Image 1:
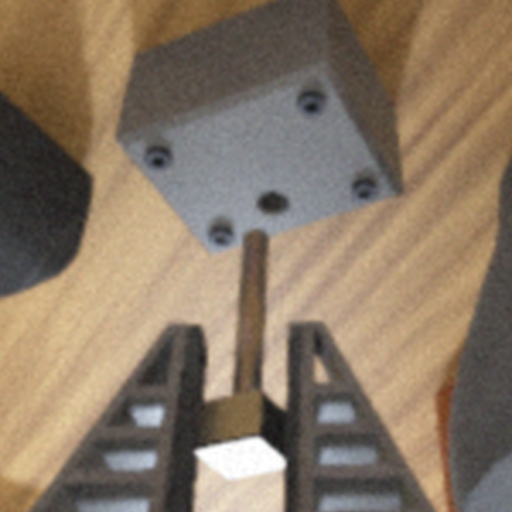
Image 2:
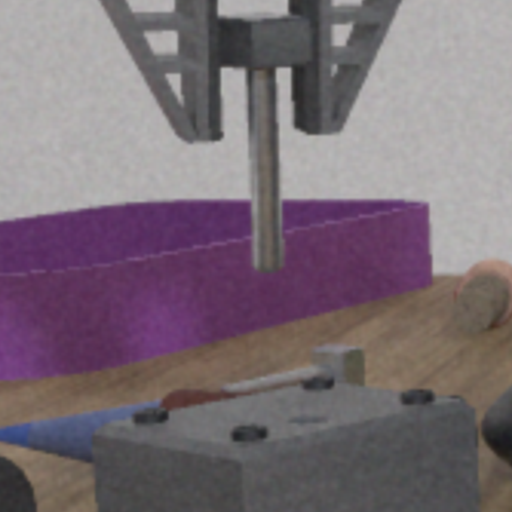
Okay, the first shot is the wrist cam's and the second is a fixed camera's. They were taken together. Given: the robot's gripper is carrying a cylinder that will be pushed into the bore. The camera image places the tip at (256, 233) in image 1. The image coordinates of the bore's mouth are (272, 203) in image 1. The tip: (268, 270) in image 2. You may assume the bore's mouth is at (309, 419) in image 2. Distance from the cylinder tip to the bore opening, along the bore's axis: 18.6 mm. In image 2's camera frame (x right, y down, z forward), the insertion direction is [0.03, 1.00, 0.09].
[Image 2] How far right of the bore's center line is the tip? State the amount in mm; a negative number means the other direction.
-4.3

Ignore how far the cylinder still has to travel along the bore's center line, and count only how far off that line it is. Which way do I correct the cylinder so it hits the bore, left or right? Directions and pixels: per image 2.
right

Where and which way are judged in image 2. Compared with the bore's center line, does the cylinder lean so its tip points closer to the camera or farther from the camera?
Farther

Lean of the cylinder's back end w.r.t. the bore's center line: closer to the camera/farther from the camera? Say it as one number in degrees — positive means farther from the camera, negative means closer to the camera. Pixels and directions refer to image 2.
-5

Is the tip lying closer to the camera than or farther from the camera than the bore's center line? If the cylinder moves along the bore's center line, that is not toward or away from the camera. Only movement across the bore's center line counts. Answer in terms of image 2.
Farther

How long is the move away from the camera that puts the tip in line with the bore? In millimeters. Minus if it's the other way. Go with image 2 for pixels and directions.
-12.3

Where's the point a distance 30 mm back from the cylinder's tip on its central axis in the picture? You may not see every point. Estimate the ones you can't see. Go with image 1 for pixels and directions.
(245, 423)

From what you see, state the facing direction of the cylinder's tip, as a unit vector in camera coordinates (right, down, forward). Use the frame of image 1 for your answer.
[-0.02, -0.73, 0.68]

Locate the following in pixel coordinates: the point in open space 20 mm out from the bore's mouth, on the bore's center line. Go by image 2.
(301, 268)

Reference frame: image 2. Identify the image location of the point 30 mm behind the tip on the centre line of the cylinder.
(260, 50)

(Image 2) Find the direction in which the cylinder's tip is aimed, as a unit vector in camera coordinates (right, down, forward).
[0.00, 0.98, 0.18]

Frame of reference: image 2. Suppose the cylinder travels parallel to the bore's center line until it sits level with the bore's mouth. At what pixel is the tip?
(276, 405)

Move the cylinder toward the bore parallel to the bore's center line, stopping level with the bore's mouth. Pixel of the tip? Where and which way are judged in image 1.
(261, 149)
